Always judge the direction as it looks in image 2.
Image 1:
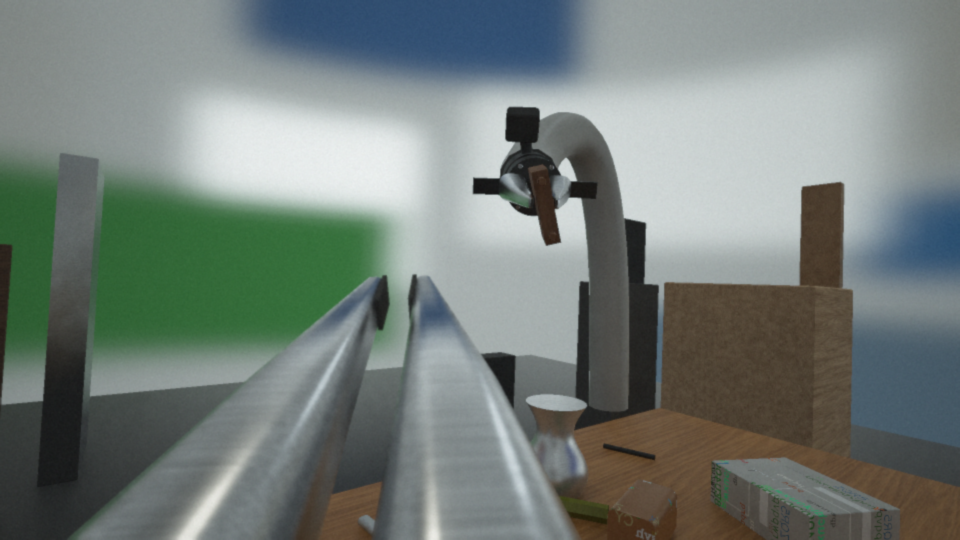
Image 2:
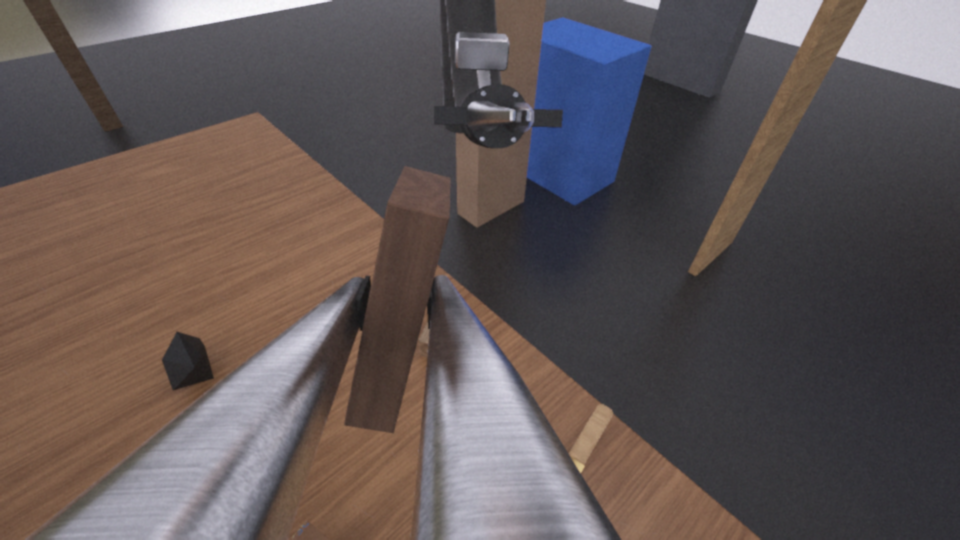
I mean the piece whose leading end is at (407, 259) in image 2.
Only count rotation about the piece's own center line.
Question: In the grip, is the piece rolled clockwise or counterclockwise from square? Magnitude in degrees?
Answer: 15° clockwise
